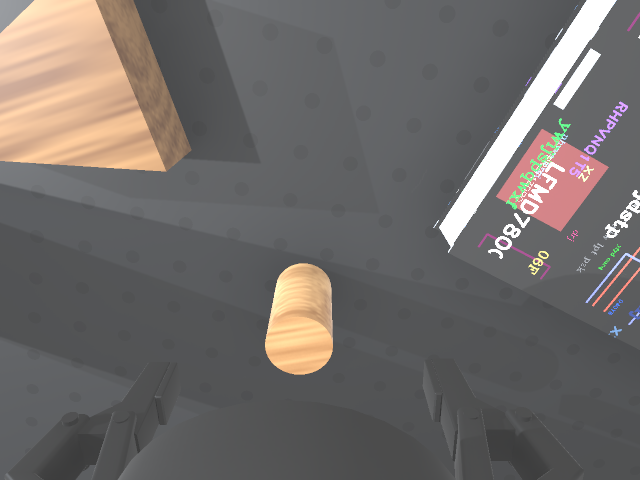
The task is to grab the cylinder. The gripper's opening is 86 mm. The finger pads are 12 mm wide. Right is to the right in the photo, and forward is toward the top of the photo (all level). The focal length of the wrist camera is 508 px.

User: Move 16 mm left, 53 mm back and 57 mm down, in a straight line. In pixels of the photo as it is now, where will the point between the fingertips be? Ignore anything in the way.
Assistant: (274, 391)

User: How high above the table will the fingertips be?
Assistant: 24 mm

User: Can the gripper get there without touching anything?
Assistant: Yes
